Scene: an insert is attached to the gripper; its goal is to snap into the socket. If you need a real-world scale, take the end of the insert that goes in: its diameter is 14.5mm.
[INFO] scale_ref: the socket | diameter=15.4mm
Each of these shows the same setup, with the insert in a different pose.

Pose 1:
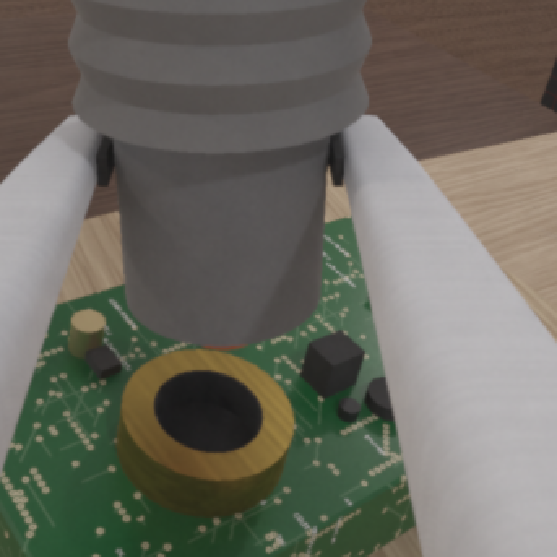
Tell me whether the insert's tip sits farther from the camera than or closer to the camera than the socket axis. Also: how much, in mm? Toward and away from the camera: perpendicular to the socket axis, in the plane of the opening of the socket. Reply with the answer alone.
farther, 3 mm
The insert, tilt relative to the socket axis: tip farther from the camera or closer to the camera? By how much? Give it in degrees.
closer, 4°
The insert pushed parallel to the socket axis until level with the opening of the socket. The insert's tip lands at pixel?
[209, 394]
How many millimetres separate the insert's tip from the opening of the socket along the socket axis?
13 mm

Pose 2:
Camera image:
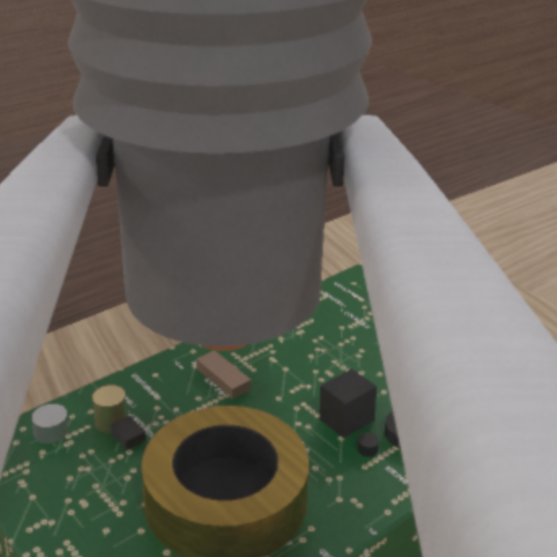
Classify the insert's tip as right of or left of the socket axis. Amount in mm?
0 mm
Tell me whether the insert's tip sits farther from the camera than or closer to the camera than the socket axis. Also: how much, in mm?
0 mm
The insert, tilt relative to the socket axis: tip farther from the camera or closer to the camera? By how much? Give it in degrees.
0°
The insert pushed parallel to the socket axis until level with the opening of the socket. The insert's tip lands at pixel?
[225, 460]
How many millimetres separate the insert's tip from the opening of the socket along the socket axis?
24 mm

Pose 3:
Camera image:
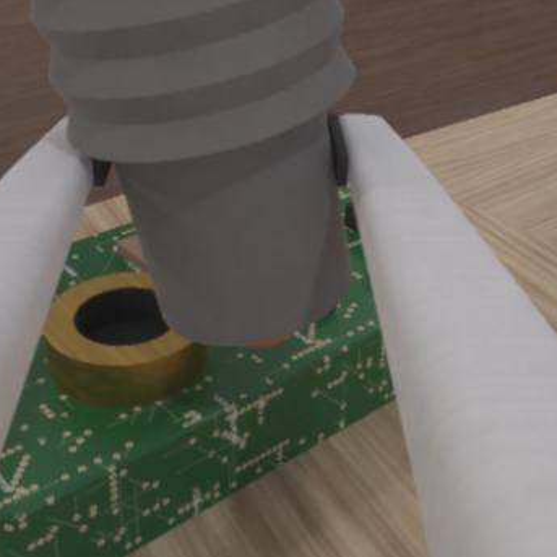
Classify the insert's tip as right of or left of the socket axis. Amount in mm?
right, 20 mm
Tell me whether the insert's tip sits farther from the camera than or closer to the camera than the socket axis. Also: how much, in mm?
closer, 11 mm
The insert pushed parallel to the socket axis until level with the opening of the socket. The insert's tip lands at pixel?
[264, 353]
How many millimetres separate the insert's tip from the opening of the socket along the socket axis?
5 mm
